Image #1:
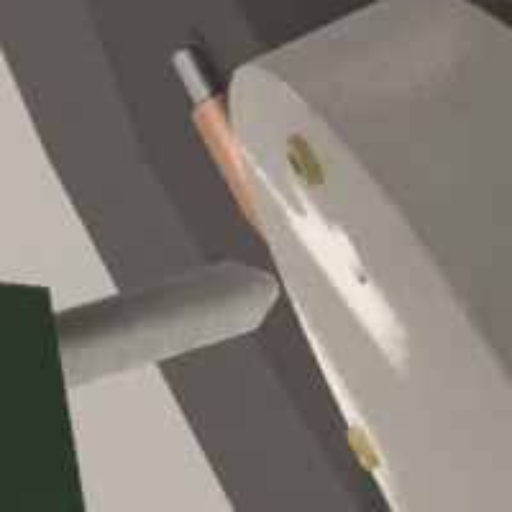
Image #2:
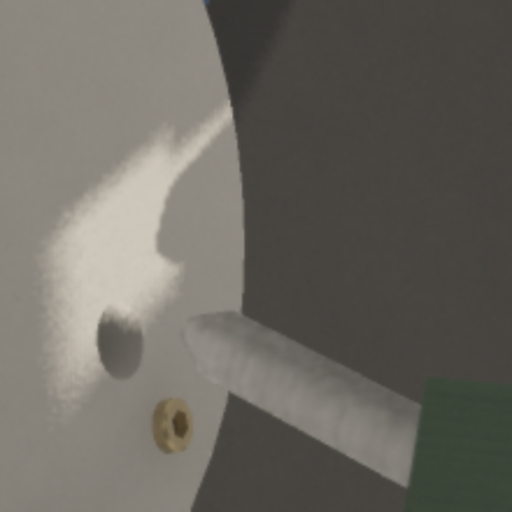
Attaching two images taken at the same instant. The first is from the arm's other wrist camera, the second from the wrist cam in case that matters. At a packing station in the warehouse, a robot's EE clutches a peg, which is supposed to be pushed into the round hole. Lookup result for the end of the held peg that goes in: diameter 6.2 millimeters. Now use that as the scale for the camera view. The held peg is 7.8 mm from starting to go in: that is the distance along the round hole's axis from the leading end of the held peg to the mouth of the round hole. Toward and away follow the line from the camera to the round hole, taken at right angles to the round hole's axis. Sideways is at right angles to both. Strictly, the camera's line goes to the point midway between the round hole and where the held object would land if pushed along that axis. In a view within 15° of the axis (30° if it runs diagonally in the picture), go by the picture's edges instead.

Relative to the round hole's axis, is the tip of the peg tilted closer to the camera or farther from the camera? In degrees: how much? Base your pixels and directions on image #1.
29 degrees farther

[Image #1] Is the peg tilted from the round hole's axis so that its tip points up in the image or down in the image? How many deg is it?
6 degrees down

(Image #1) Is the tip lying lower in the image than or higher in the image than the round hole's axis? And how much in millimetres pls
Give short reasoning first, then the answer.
Tip at (271, 285), round hole at (345, 248)
Gap along the axis ≈ 7.8 mm
Pushed straight in, it lands at (345, 249)
Its miss has a component of 1.0 px down in the image
Scale that way ≈ 11.69 px/mm
Offset = 1.0 / 11.69 = 0.1 mm
Final answer: 0.1 mm lower
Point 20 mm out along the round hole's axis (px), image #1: (152, 341)
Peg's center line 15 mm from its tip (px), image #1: (140, 326)
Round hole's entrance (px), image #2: (120, 340)
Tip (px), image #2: (188, 327)
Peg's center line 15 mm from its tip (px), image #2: (318, 396)
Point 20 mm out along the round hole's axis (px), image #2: (304, 307)
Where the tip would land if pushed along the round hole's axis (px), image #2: (119, 340)
